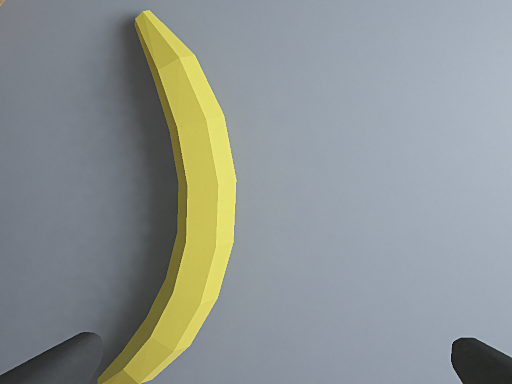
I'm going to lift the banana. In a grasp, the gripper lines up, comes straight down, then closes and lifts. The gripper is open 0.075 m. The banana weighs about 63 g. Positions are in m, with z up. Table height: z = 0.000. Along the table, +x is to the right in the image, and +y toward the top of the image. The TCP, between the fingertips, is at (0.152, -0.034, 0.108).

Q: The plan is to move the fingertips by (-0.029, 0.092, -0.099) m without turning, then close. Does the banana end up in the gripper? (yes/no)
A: no

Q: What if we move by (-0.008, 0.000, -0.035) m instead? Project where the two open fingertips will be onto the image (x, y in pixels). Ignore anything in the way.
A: (123, 281) and (371, 284)

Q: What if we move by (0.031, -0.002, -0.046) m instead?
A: (253, 276) and (486, 277)

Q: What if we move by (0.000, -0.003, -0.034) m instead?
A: (149, 293) and (400, 295)

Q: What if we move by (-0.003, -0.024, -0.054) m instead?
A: (160, 324) and (370, 327)
